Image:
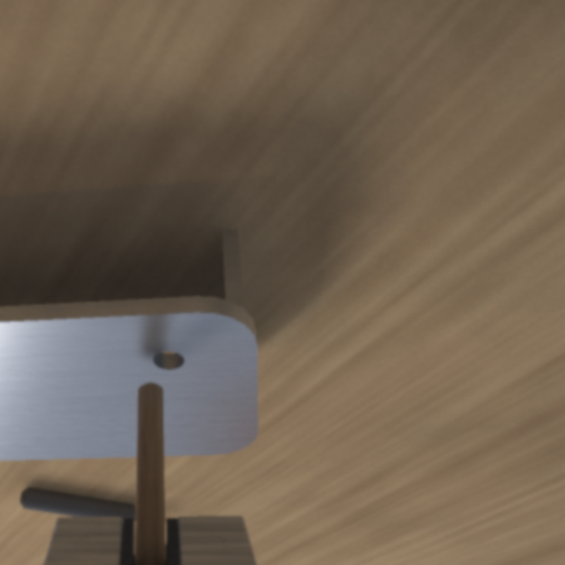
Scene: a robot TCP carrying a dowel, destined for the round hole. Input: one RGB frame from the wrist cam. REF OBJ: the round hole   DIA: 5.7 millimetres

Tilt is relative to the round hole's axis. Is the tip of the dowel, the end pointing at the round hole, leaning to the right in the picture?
No
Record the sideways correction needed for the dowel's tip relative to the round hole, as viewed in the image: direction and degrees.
Right, 2°
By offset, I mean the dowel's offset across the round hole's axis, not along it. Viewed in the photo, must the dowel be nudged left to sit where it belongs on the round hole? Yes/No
No
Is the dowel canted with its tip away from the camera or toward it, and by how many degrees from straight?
Tip toward the camera, 4°
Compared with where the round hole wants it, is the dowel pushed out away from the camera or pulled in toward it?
Pushed out
